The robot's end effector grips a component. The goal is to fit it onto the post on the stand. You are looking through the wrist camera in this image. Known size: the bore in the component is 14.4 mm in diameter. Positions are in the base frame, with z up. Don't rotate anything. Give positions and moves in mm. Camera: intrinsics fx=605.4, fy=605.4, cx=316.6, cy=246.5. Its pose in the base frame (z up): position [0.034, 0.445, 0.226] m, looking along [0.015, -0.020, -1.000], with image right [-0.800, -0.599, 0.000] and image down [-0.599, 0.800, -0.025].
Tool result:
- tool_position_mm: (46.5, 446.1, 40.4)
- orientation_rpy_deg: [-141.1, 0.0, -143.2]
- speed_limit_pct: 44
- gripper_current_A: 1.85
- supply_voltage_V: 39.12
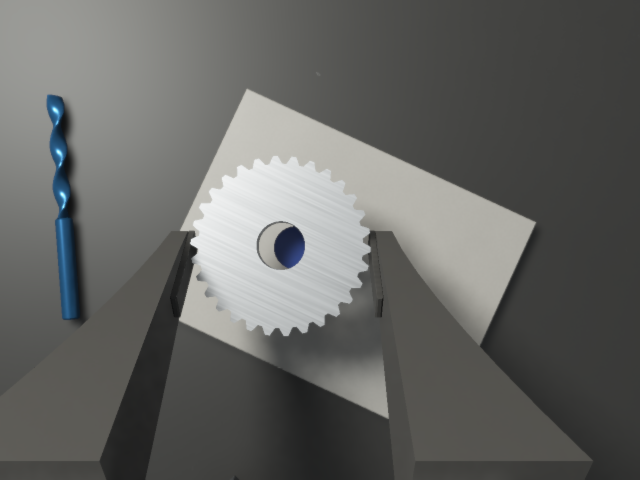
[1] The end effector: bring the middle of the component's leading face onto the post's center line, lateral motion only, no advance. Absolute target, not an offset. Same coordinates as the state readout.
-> (43.3, 444.0, 40.4)
